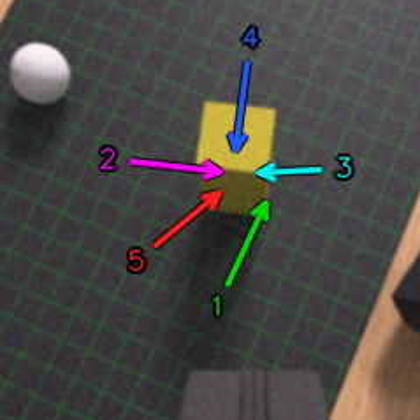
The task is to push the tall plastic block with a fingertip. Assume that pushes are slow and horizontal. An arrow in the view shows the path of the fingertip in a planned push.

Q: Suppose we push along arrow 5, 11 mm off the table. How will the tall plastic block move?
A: It slides along with almost no turn.
